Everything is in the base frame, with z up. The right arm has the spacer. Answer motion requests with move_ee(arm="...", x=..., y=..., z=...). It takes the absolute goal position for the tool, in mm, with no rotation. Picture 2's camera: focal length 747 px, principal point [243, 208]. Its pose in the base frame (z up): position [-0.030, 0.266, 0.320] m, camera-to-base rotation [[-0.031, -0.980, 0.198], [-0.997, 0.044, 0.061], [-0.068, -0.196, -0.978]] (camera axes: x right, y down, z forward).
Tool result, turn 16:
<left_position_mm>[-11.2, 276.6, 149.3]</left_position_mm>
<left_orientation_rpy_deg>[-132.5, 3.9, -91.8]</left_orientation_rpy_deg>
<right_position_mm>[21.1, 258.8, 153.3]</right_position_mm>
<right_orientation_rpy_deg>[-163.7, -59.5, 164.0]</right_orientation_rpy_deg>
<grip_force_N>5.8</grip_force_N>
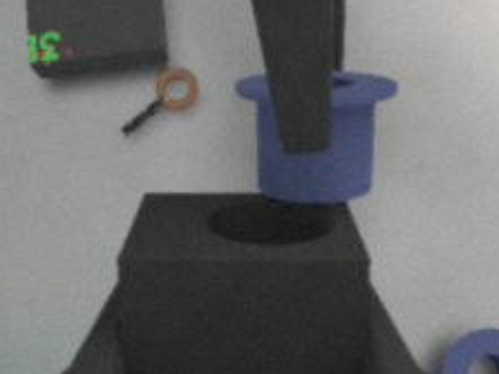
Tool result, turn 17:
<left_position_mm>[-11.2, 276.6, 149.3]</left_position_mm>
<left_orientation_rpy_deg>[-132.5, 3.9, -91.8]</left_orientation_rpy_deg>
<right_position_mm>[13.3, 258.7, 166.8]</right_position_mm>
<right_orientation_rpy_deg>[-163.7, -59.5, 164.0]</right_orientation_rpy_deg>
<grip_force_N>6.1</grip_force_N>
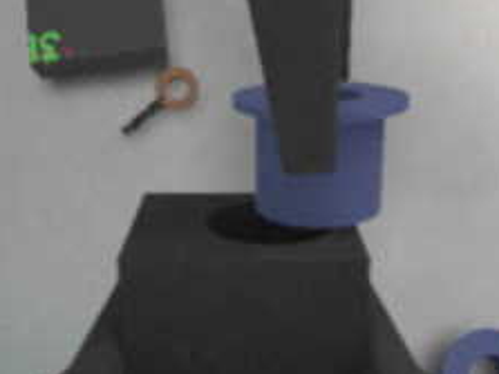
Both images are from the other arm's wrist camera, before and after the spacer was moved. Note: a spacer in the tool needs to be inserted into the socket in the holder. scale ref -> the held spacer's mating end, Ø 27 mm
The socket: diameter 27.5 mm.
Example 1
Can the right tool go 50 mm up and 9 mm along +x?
move_ee(arm="right", x=22.3, y=258.7, z=216.8)

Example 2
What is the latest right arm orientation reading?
[-163.7, -59.5, 164.0]

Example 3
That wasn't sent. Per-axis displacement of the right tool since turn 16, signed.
[-7.8, -0.1, 13.5]
